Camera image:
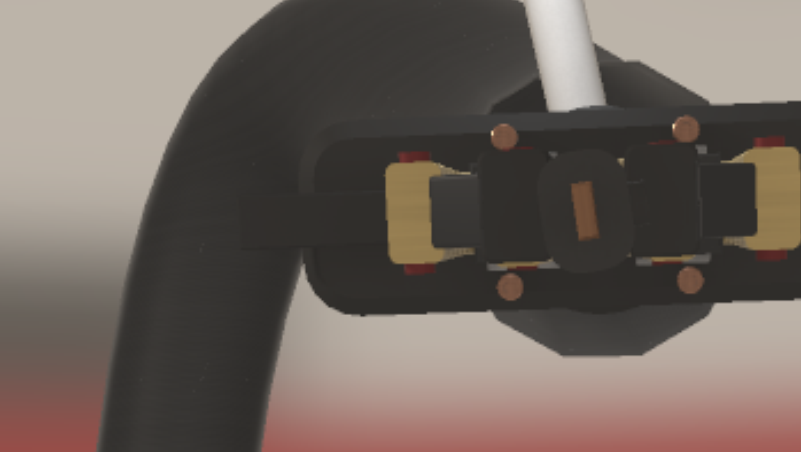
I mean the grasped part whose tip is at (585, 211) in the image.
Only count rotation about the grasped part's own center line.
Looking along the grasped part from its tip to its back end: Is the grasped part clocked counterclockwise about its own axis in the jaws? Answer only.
yes
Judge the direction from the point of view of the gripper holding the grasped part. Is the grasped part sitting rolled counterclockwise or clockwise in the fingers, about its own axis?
clockwise
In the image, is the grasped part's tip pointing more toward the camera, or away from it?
toward
